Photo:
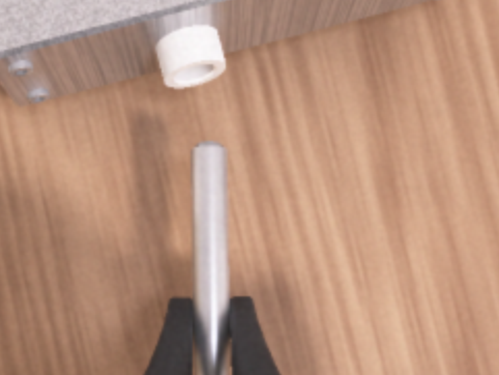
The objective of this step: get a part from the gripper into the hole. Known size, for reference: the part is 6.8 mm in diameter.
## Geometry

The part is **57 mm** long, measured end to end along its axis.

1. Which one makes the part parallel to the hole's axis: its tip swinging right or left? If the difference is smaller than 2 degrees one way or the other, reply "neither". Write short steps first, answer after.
Tip at (209, 144)
30 mm back along its center line: (211, 307)
If it were straight, that would be at (251, 302)
The difference has a component of 39.9 px left
At about 5.48 px/mm, that's 39.9 / 5.48 = 7.3 mm
Its tail end leans asin(7.3 / 30) = 14° that way, so its tip points right
=> left
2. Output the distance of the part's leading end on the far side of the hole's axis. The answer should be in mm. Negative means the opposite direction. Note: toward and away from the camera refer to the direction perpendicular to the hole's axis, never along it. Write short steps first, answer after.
Tip at (209, 144), hole at (195, 74)
Gap along the axis ≈ 13.7 mm
Pushed straight in, it lands at (190, 73)
Its miss has a component of 2.0 px to the near side
Scale that way ≈ 1.95 px/mm
Offset = 2.0 / 1.95 = 1.0 mm
=> -1.0
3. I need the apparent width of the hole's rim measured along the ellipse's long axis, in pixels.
41 px
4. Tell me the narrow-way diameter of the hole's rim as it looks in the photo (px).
15 px
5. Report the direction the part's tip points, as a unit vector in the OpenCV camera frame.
[-0.01, -1.00, 0.03]
